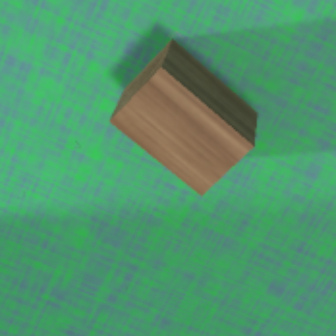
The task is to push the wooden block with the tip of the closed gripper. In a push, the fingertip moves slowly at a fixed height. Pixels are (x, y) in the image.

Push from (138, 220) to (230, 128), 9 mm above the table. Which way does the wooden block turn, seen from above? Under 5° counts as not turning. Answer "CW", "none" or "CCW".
CCW
